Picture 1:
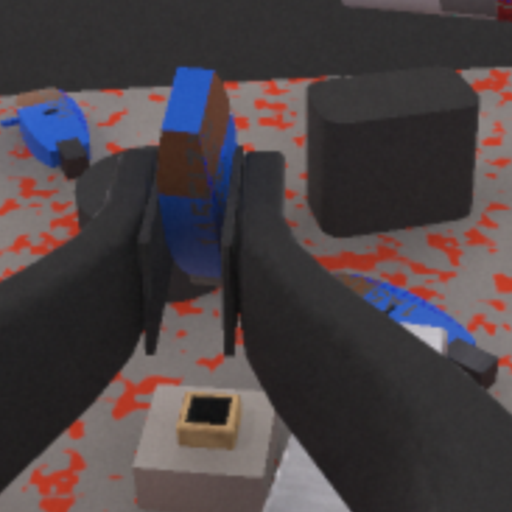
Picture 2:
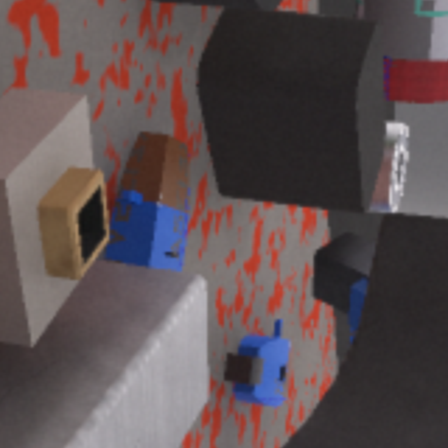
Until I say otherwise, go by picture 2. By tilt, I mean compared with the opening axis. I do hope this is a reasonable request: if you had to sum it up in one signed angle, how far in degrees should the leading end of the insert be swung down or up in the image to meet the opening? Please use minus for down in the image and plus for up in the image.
-15°
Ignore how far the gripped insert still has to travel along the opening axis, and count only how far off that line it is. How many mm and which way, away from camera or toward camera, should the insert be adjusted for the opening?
2.4 mm toward the camera.
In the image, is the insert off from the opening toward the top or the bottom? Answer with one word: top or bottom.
bottom
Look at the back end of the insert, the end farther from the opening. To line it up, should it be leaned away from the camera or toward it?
Away
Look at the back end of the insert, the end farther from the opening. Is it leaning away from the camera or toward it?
Toward it
